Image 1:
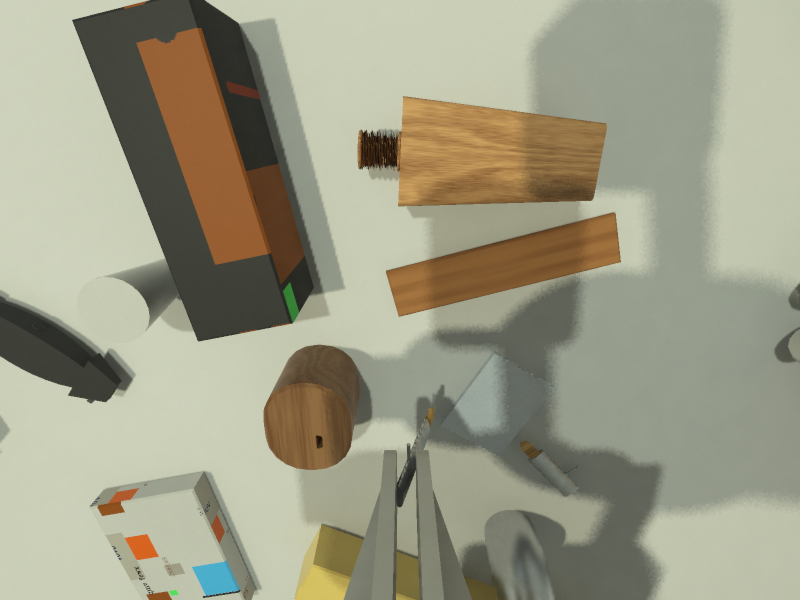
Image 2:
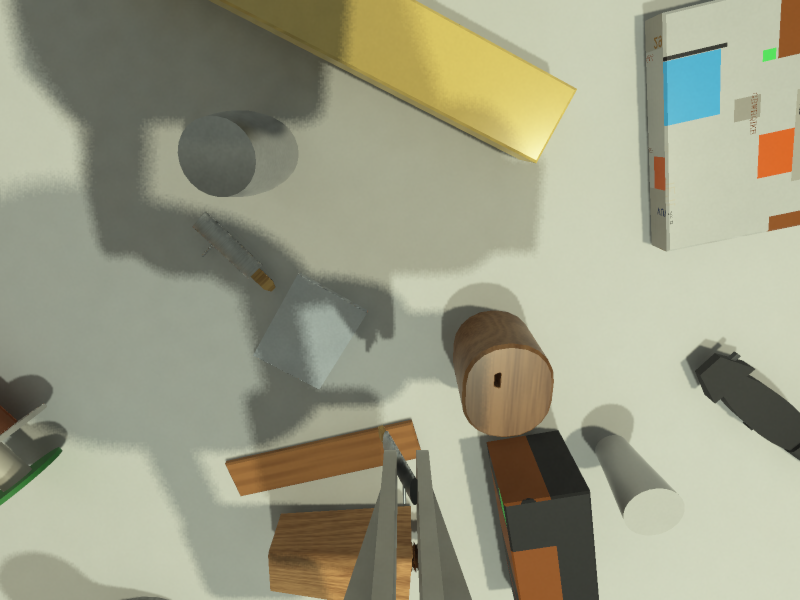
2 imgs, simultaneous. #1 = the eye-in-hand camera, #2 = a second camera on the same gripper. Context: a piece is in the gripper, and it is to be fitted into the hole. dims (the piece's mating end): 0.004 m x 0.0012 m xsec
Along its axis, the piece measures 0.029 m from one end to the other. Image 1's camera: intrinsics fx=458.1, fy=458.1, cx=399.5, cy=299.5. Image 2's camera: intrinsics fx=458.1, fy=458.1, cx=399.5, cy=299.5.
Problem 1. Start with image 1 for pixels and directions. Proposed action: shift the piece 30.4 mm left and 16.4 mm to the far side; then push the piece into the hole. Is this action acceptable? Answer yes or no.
No. Tilt the piece's back end 17 degrees right and 10 degrees to the near side, pivoting on its tip. Then make that move, and guide it straight in.

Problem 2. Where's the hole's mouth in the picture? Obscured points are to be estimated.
x=319, y=442

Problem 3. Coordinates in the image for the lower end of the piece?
x=433, y=409

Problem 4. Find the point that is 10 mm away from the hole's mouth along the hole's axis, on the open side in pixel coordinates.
x=312, y=466

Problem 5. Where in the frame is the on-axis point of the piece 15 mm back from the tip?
x=417, y=450

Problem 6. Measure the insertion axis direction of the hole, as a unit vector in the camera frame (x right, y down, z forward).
[0.01, -0.34, 0.94]

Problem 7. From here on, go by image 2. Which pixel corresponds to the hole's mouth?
x=497, y=380

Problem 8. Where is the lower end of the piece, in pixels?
x=379, y=429

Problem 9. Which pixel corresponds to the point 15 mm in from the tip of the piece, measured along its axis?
x=395, y=457

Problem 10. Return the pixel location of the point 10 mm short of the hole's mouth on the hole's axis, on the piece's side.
x=505, y=400

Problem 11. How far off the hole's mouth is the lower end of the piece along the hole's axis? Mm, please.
3.4 mm

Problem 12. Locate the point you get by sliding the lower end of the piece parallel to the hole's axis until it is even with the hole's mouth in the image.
x=379, y=421

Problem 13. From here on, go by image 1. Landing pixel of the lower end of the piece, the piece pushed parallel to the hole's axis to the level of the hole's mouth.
x=432, y=402
